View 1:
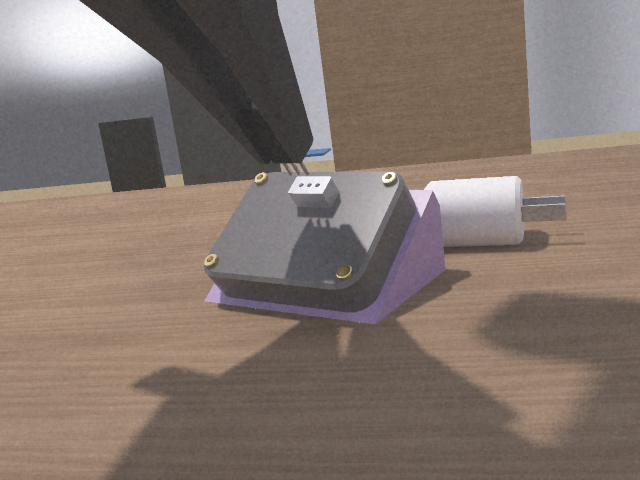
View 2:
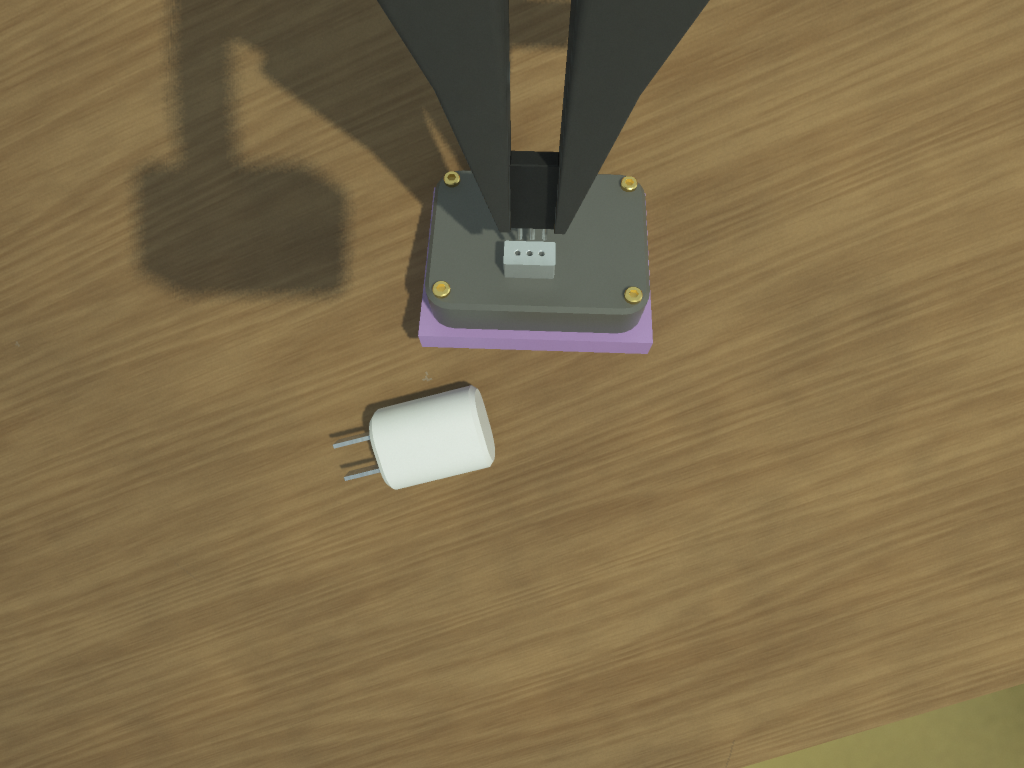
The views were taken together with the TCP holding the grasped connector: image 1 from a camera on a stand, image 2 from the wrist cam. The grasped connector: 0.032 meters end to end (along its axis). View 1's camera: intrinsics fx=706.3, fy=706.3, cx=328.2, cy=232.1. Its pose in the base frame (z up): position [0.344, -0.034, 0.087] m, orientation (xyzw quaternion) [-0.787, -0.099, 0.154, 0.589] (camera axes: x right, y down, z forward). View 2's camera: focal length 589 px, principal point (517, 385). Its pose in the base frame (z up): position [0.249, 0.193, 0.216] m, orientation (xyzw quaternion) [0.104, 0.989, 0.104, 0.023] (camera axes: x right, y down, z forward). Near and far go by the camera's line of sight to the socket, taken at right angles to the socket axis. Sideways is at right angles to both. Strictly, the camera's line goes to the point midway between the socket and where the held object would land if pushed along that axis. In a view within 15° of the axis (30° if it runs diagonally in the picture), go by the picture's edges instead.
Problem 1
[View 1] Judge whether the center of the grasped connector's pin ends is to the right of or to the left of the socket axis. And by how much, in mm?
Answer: 1 mm left

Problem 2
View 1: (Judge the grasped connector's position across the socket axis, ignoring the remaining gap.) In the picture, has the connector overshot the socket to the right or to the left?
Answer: It has overshot to the left.

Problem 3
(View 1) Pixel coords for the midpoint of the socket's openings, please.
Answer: (309, 184)

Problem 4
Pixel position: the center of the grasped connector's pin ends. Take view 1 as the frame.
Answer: (299, 174)

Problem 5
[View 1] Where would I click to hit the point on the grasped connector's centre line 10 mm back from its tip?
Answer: (286, 153)

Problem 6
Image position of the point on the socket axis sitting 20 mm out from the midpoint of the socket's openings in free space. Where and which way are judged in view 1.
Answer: (283, 143)

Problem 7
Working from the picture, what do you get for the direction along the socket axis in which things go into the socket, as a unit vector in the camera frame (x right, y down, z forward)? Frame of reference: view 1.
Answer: [0.41, 0.65, 0.65]

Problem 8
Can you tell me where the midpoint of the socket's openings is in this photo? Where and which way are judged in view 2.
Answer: (529, 253)

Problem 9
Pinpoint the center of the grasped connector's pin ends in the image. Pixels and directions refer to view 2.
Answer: (532, 238)

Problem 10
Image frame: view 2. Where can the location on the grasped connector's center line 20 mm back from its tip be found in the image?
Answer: (533, 191)

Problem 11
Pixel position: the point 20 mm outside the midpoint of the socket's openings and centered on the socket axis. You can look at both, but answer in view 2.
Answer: (530, 209)

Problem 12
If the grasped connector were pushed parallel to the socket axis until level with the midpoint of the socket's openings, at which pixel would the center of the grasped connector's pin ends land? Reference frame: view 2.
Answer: (531, 250)

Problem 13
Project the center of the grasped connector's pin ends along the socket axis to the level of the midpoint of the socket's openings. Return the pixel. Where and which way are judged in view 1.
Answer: (307, 186)
